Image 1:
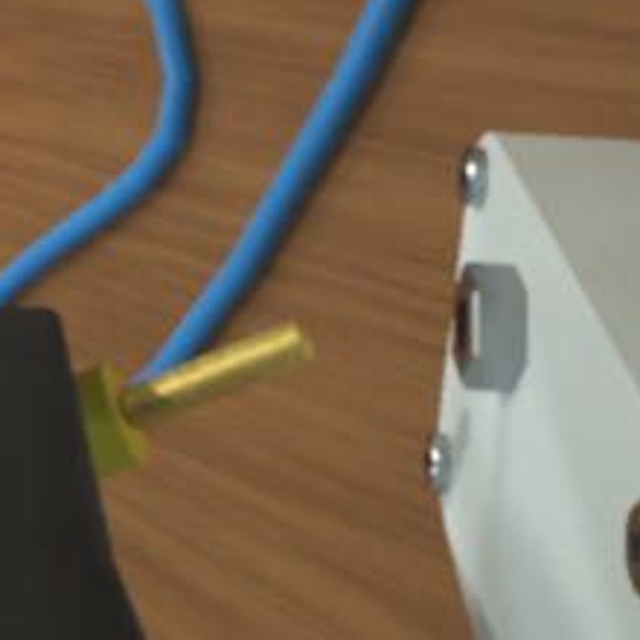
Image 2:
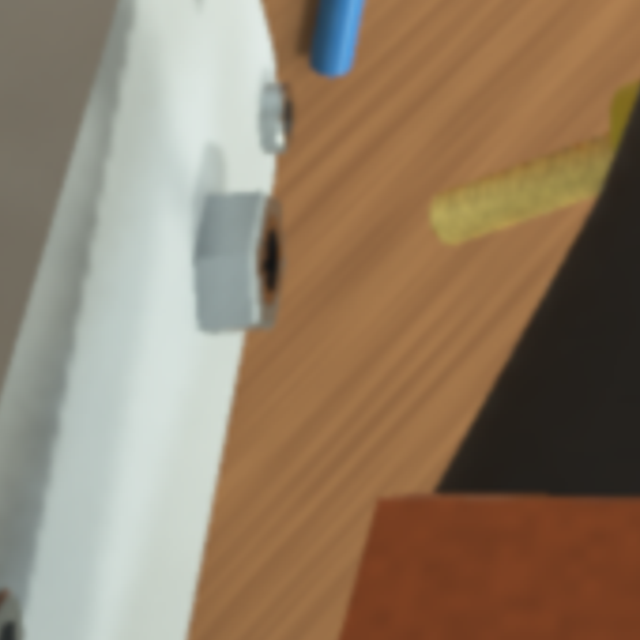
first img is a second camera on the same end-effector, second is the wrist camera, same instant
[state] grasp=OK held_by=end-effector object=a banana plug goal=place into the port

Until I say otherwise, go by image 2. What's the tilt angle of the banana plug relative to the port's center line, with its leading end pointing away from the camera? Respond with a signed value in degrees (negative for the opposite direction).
25
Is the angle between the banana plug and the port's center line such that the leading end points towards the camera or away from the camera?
Away
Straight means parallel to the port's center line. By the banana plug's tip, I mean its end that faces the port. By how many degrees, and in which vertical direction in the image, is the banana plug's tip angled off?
13° down
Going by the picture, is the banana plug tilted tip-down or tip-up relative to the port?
tip-down
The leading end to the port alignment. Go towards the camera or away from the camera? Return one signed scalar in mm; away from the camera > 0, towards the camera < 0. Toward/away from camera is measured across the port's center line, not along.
1.9
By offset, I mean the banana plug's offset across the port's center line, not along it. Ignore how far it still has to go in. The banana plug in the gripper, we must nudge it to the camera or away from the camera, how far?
Away from the camera, 1.9 mm.
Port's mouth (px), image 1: (462, 324)
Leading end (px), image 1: (307, 338)
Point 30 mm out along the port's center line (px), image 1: (118, 299)
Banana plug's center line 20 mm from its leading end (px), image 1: (104, 419)
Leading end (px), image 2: (440, 220)
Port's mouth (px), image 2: (270, 260)
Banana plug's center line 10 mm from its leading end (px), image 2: (551, 181)
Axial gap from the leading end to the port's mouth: 13.0 mm
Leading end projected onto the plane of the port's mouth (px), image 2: (265, 233)
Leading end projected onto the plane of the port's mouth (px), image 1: (457, 349)
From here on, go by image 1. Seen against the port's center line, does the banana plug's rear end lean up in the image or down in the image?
Down
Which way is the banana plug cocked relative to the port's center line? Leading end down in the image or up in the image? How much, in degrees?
Up, 26°
